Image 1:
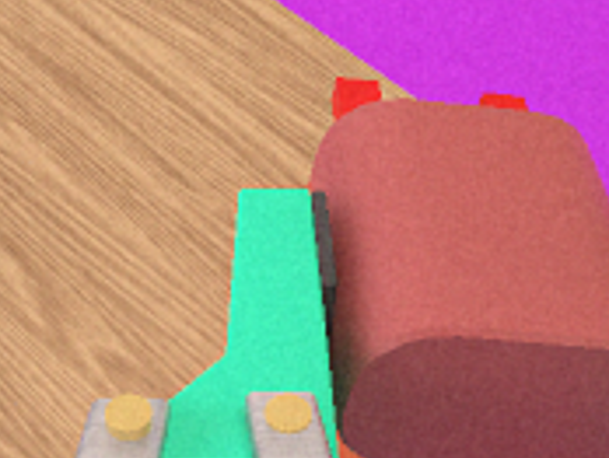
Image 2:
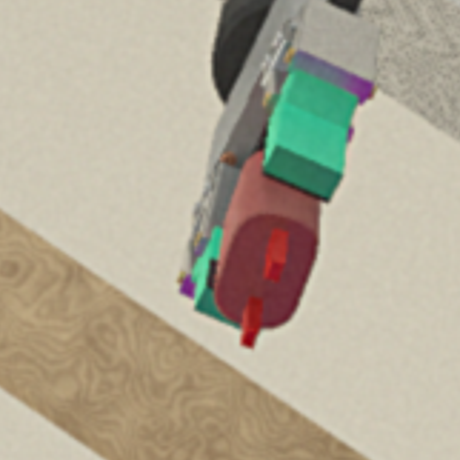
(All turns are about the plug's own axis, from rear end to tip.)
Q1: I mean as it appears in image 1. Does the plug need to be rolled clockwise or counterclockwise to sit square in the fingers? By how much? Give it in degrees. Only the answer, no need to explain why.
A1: counterclockwise, 7°

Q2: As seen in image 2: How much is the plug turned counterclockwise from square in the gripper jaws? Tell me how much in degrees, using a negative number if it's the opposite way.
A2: 7

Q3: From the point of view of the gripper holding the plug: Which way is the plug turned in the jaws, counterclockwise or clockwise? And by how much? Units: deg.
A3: clockwise, 7°
